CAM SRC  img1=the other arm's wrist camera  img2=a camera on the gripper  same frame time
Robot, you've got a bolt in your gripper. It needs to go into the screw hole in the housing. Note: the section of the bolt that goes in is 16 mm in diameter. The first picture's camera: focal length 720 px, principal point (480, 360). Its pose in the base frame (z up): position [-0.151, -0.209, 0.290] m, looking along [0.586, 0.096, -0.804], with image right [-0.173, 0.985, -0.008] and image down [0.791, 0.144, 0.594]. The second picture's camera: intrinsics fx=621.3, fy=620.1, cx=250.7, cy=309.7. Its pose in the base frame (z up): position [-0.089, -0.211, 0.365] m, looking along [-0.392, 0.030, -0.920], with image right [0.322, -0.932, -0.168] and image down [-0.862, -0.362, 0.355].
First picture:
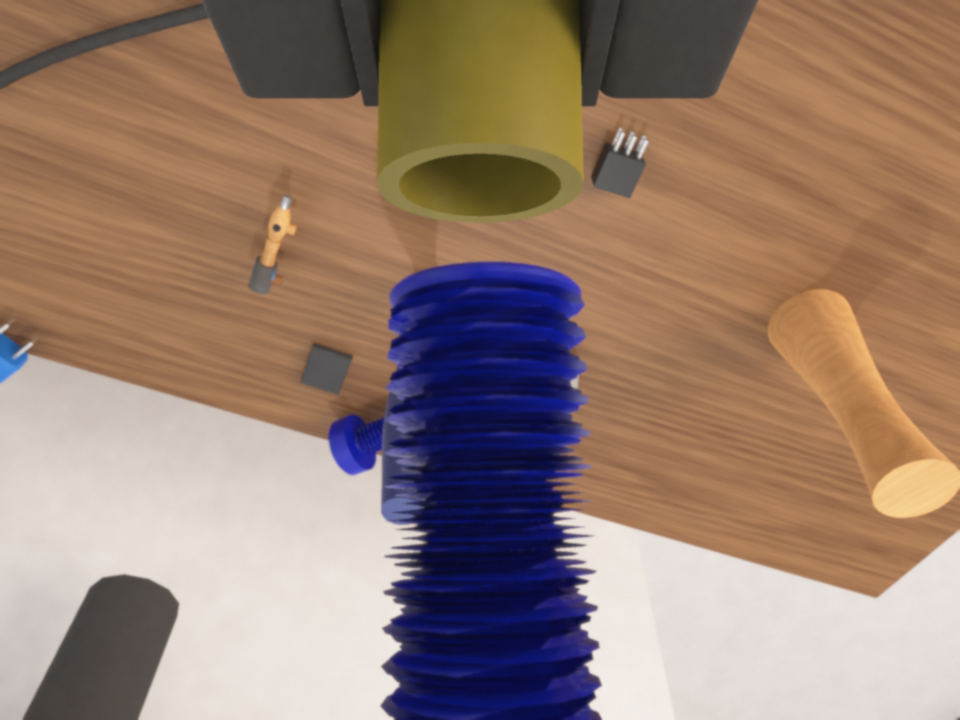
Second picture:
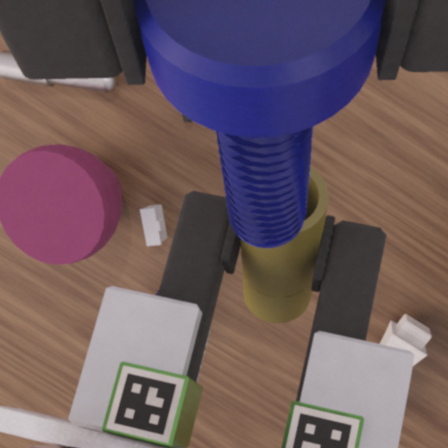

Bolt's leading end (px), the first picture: (485, 292)
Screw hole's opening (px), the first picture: (479, 188)
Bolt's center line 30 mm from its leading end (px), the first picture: (491, 690)
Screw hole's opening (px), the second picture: (283, 195)
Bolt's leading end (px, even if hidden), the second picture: (267, 215)
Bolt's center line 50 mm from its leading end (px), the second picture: (260, 30)
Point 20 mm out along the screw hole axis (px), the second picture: (286, 141)
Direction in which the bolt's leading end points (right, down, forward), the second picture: [0.04, 0.34, 0.94]
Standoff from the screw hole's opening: 15.0 mm
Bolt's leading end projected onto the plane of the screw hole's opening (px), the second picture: (266, 250)
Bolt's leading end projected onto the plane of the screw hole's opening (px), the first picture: (485, 118)

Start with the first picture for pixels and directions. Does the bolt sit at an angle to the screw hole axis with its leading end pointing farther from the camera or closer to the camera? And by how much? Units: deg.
Farther, 4°

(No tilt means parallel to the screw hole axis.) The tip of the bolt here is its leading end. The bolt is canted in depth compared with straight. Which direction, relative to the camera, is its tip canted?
Away from the camera

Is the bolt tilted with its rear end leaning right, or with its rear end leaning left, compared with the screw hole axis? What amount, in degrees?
Right, 1°

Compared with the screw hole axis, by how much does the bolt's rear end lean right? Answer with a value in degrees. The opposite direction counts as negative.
+1

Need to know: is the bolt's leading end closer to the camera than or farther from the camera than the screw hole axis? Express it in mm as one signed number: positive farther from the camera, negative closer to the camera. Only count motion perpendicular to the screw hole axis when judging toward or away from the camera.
-15.4

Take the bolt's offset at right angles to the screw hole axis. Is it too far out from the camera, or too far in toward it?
Too far in toward the camera, 15.4 mm.

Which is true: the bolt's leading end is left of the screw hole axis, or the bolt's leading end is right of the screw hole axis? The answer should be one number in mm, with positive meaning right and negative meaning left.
+0.5

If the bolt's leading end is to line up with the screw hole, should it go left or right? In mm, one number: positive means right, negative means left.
-0.5

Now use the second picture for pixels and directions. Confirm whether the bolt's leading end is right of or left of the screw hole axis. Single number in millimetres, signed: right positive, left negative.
-3.3

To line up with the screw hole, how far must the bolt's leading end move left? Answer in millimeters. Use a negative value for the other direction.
-3.3

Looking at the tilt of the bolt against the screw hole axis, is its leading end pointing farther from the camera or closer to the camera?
Farther

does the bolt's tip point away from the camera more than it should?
yes
